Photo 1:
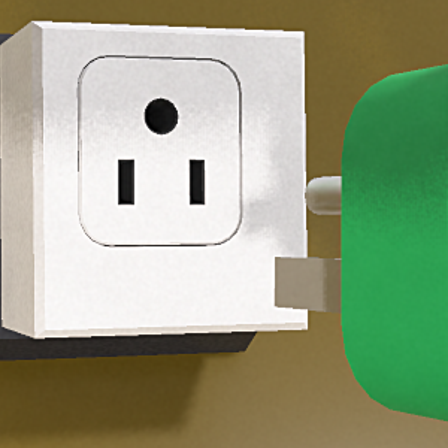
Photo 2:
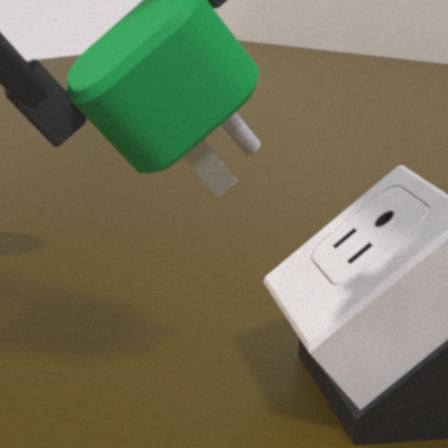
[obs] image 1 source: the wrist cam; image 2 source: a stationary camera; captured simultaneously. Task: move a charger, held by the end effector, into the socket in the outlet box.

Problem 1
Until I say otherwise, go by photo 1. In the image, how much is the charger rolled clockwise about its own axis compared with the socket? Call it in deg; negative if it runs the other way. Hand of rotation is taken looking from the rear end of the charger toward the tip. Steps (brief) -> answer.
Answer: Across its tip, its midline runs from (316, 178) to (316, 304)
Matched to the socket, that would run from (315, 178) to (317, 304)
So it's rolled about 1° clockwise
Final answer: 1

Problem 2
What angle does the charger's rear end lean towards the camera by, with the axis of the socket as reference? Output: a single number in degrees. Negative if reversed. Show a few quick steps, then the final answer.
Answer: If it were straight, the charger would be seen about 32° from end-on
It's seen about 42° from end-on
Its rear end leans 42 - 32 = 10° further from the camera, so its tip points nearer to the camera
Final answer: -10

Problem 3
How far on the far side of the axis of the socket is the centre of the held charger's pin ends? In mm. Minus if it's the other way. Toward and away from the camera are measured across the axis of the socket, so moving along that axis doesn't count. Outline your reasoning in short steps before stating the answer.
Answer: Photo 1: tip at (316, 241), socket at (161, 151)
Photo 2: tip at (235, 164), socket at (367, 233)
Let g be the gap along the axis, d the offset away from photo 1's camera, and s the offset downward in photo 1
s ≈ 15.3 mm
In photo 1 it looks 17.0 mm out along the axis: 0.4 g + 0.91 d - 0.1 s = 17.0
In photo 2 it looks 33.5 mm out along the axis: 0.9 g - 0.43 d - 0.07 s = 33.5
Solving: g = 39.8 mm, d = 2.9 mm
Final answer: 2.9
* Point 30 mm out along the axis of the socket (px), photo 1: (248, 133)
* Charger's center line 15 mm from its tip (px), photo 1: (408, 242)
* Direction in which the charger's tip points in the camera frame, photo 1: [-0.39, 0.01, 0.92]
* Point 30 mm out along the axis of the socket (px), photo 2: (300, 150)
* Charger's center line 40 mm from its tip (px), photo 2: (135, 46)
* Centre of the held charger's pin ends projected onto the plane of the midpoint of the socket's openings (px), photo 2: (328, 274)
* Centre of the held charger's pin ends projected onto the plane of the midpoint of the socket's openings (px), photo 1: (185, 240)

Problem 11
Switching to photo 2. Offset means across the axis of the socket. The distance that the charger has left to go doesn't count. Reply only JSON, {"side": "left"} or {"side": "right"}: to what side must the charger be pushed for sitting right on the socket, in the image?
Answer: {"side": "right"}

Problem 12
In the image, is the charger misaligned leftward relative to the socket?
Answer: Yes

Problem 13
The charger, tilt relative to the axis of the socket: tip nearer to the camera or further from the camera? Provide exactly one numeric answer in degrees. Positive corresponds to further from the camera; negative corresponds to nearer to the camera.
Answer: 10

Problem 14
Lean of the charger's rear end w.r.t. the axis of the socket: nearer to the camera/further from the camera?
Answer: Nearer
